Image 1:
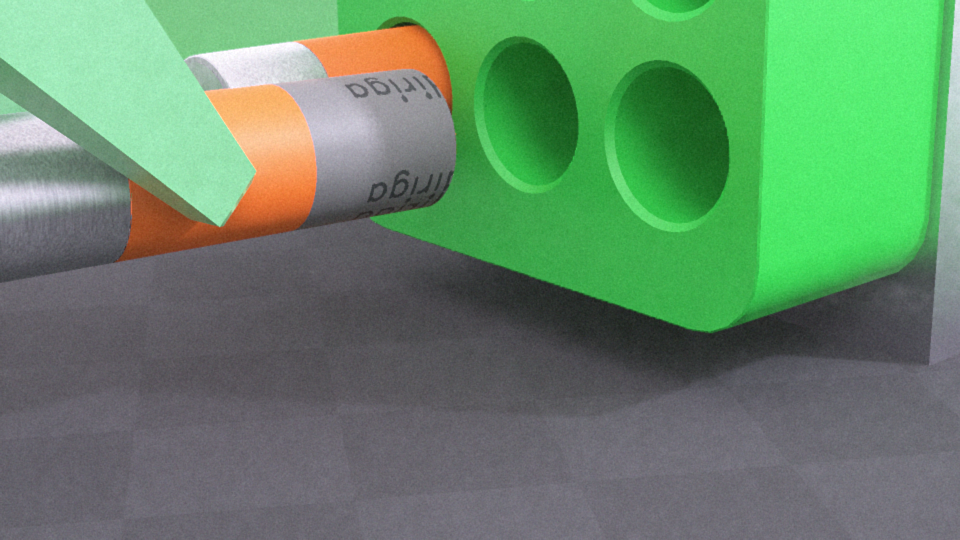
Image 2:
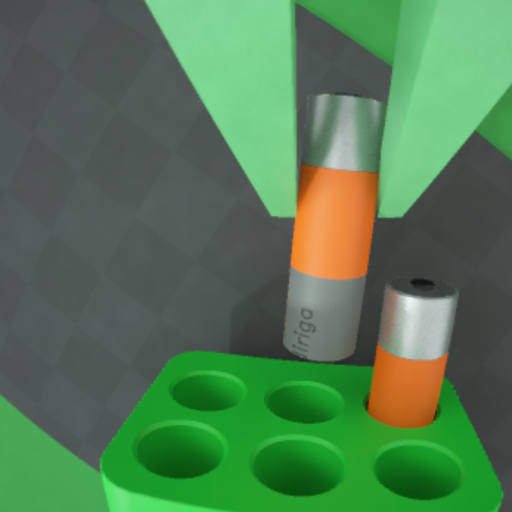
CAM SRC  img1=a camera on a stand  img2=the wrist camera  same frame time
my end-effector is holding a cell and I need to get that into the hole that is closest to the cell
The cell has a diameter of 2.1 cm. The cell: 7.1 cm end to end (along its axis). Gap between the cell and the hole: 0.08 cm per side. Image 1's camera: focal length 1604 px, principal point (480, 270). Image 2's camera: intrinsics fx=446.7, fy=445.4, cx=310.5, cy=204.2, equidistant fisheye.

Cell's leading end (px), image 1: (415, 138)
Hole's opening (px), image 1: (524, 115)
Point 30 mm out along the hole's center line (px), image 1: (368, 145)
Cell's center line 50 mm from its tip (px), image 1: (109, 183)
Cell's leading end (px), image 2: (319, 344)
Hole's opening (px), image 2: (304, 400)
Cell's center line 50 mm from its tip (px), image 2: (339, 174)
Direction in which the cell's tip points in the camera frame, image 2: [-0.10, 0.98, 0.16]
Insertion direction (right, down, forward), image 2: [-0.08, 0.99, 0.13]
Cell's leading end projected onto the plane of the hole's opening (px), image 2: (313, 399)
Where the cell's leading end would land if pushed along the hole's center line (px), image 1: (512, 119)
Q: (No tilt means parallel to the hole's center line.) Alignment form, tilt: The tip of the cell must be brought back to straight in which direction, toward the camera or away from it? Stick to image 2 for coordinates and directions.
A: The tip must be brought back 2° toward the camera.
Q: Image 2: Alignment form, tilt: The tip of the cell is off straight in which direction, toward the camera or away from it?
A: The tip is off straight by 2° away from the camera.
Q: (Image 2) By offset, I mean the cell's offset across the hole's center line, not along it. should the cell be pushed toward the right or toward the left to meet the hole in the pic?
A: toward the left
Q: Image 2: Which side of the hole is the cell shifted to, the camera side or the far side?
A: The far side, 1.1 mm.
